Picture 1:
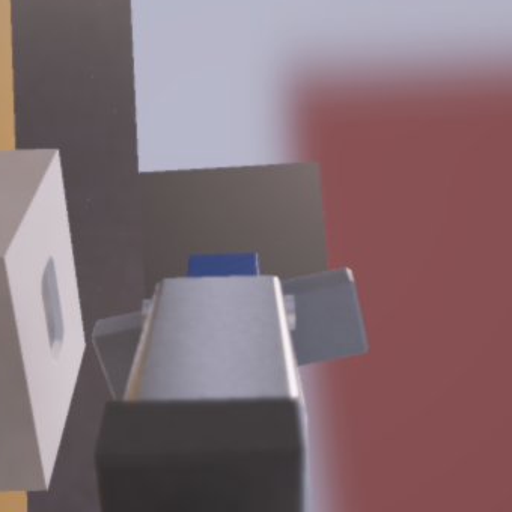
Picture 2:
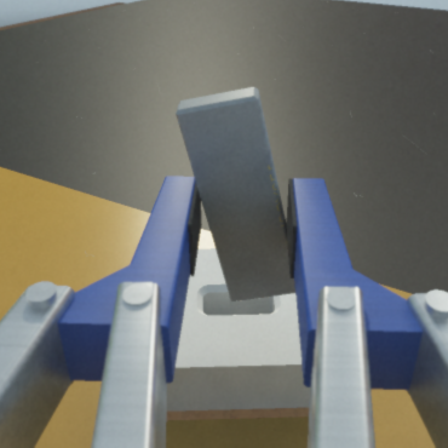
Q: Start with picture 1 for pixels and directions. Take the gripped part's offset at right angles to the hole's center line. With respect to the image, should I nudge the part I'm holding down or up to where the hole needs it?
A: up
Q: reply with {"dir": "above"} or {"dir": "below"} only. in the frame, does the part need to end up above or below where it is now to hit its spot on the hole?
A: {"dir": "above"}
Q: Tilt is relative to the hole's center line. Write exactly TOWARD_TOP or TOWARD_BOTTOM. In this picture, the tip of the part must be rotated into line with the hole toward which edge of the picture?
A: TOWARD_TOP
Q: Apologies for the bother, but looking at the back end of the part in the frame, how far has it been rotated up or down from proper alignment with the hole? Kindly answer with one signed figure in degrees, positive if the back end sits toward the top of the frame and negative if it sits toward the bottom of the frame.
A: +10°
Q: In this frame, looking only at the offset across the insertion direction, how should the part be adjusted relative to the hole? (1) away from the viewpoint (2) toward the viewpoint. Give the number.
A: 1
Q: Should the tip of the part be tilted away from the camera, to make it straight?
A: No
